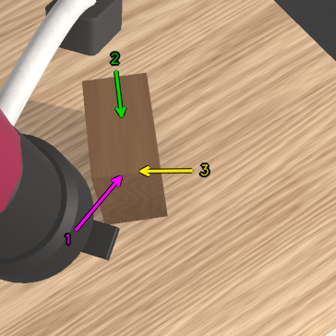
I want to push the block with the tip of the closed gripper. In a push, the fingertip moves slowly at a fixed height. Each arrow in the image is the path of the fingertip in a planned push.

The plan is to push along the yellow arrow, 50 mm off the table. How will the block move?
It slides, and turns clockwise by about 25° (seen from above).
